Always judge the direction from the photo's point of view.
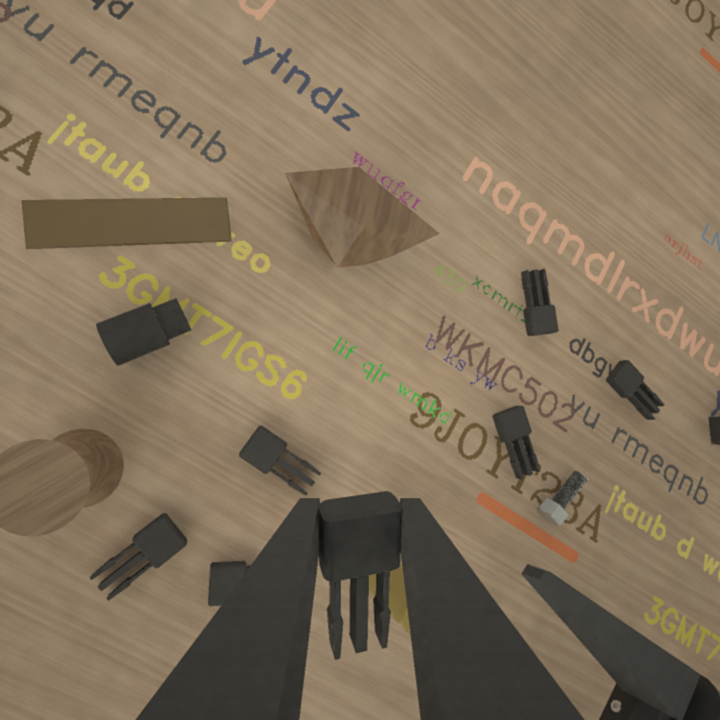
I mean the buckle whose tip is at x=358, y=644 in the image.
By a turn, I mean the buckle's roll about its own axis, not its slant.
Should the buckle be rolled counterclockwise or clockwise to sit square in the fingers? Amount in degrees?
clockwise, 16.6°
